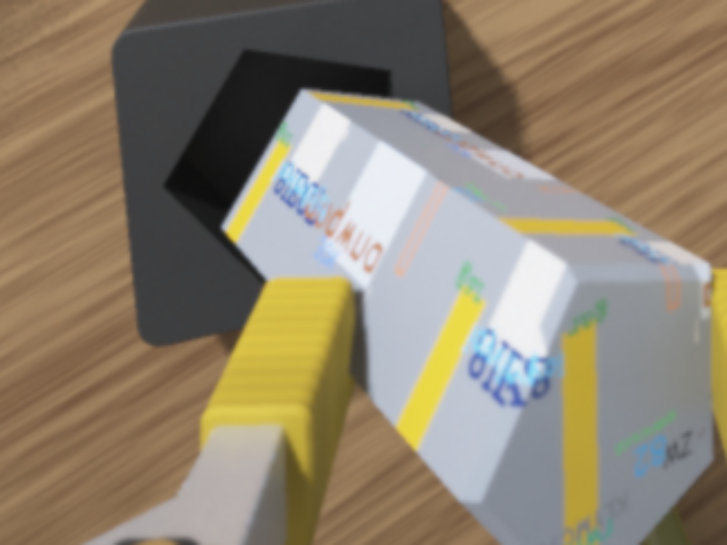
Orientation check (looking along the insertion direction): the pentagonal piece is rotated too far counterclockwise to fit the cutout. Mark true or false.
False

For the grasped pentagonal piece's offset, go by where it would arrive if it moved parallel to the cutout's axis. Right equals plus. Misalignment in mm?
5.9 mm

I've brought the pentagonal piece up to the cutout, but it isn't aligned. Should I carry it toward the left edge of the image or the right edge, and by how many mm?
The left edge, 5.9 mm

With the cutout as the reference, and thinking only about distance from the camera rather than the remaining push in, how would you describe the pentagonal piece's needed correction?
Closer to the camera

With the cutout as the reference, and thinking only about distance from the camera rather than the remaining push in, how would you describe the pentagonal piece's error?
Further from the camera than the target

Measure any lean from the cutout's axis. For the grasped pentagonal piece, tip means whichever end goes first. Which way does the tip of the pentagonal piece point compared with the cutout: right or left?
Left
